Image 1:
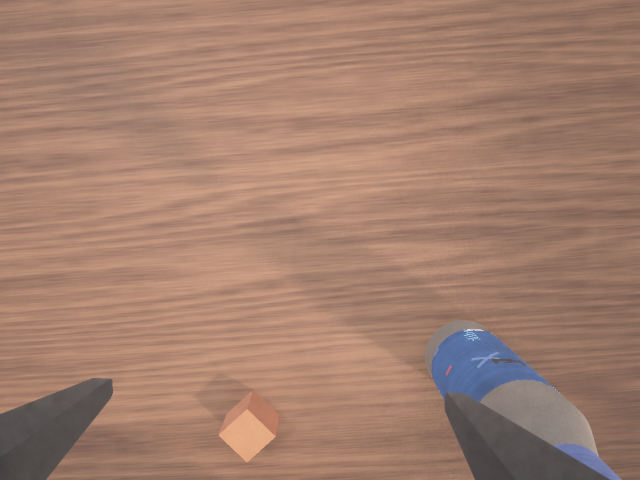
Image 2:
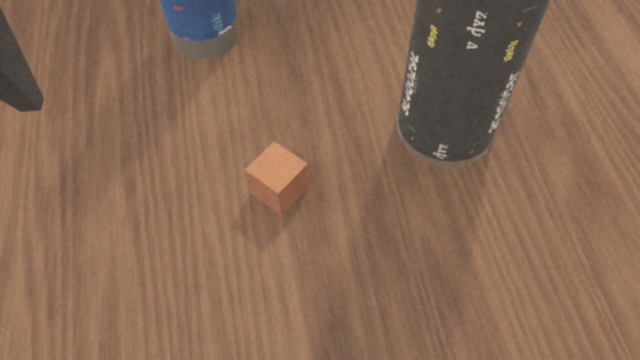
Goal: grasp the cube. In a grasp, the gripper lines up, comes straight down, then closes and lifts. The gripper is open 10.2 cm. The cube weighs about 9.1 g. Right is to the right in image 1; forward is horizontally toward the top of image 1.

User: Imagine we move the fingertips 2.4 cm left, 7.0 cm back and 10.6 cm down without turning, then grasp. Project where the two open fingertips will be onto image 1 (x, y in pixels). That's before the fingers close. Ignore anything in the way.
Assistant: [166, 415] and [345, 422]

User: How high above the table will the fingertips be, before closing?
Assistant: 0.6 cm

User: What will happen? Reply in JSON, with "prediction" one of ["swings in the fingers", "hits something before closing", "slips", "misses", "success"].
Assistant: {"prediction": "success"}

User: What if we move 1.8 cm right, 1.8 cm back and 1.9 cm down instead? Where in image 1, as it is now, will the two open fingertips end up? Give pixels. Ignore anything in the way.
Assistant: [192, 410] and [479, 422]

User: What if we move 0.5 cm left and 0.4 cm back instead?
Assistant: [97, 397] and [428, 410]

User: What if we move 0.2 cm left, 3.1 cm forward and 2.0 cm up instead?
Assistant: [58, 307] and [463, 324]
